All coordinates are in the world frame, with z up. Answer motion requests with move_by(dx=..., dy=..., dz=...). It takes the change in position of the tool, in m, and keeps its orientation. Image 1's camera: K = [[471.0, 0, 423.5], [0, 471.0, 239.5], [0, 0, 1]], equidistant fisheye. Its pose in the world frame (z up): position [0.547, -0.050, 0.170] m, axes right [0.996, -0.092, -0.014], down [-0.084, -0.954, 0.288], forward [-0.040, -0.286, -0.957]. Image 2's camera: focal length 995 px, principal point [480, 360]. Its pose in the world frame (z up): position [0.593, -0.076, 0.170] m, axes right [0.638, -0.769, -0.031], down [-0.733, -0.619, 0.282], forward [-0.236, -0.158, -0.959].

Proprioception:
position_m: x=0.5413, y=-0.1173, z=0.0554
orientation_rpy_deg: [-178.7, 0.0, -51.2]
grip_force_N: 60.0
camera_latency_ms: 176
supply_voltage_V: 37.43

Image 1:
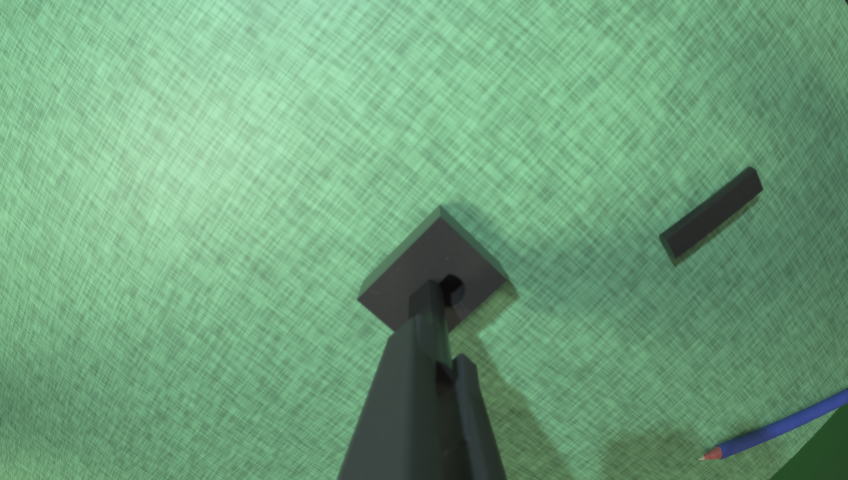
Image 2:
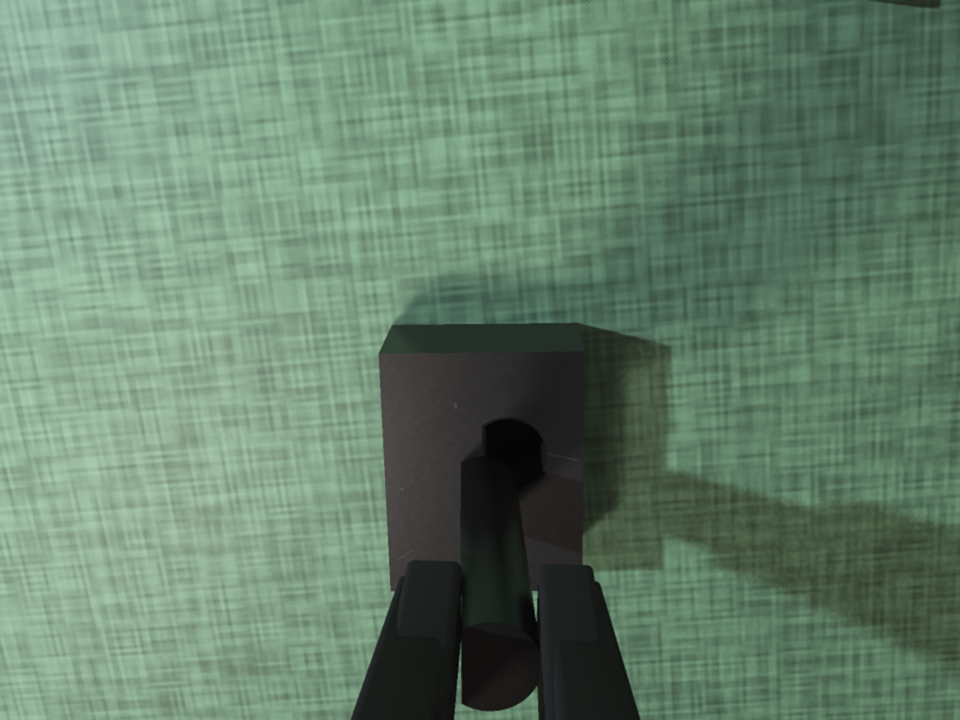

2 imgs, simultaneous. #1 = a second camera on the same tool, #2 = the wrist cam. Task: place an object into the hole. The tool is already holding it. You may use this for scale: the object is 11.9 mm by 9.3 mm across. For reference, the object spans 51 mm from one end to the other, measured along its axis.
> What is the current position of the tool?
x=0.5413, y=-0.1173, z=0.0554
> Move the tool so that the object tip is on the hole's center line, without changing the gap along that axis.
move_by(dx=0.0074, dy=0.0003, dz=0.0000)
